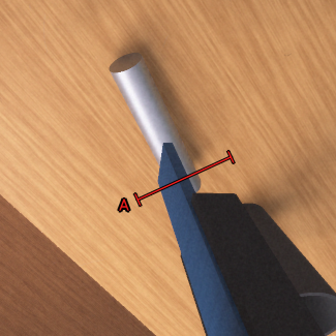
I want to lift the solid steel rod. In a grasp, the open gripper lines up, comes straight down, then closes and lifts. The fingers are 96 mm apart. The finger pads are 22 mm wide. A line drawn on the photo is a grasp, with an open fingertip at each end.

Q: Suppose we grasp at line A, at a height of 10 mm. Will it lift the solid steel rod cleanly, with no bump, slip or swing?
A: No.
